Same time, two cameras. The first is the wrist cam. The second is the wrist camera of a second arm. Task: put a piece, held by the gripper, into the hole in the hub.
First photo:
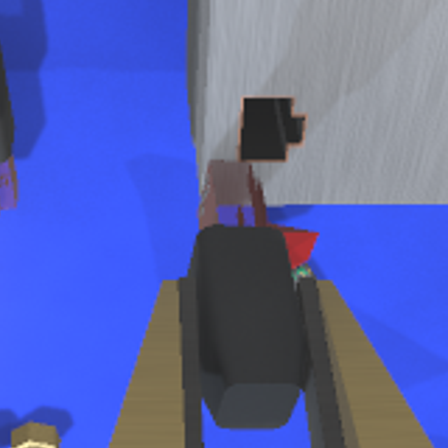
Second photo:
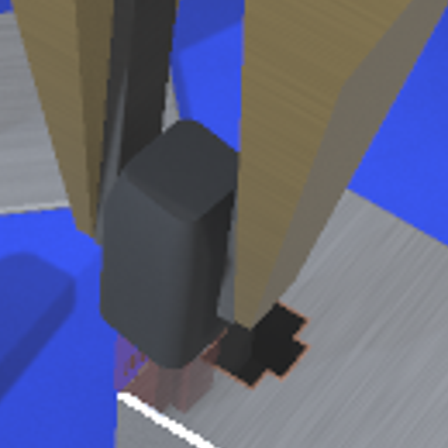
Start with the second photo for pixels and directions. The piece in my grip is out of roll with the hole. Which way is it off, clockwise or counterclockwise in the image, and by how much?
Clockwise, by 7°.

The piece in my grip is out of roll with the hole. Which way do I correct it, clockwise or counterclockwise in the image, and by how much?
Counterclockwise, by 7°.

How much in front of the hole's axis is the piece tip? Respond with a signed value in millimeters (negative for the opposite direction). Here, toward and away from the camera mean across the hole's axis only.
6.9

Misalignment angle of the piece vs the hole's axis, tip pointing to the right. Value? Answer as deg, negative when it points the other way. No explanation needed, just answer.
-1

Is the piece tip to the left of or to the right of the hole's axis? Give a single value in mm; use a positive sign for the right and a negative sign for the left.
-10.7

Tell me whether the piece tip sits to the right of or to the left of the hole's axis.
Left
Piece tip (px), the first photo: [223, 186]
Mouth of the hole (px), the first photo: [265, 130]
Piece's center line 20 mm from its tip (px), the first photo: [238, 281]
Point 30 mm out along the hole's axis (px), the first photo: [290, 278]
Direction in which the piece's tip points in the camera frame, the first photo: [-0.06, -0.76, 0.64]
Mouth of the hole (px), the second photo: [255, 339]
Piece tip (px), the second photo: [165, 375]
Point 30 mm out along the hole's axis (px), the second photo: [275, 188]
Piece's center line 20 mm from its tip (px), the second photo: [174, 285]
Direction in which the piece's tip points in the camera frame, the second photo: [-0.04, 0.43, 0.90]
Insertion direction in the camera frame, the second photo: [-0.02, 0.45, 0.89]
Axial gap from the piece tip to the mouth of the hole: 0.3 mm
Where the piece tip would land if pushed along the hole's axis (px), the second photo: [164, 377]
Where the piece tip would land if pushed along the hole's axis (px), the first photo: [223, 185]
